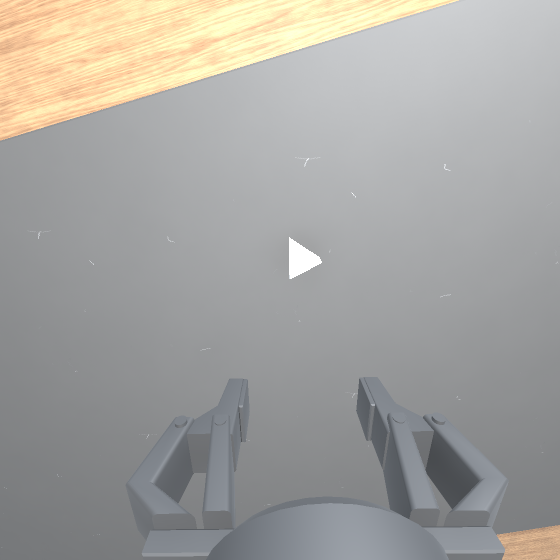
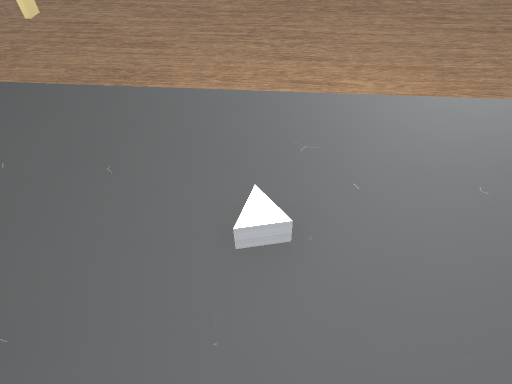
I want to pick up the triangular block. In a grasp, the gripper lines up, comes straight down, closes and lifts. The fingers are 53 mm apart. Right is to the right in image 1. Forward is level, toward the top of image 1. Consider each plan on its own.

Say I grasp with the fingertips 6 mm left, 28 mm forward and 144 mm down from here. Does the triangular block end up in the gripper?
No.

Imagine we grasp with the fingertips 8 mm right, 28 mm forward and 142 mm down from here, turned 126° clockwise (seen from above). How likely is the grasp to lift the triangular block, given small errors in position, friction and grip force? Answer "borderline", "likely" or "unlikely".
likely

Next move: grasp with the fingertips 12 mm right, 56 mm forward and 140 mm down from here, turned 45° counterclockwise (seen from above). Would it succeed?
No

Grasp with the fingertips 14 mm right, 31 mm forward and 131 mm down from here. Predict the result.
A finger catches its edge, and pushes it aside.

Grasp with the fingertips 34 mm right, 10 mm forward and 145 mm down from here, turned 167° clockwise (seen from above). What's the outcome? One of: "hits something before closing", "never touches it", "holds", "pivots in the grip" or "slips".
never touches it
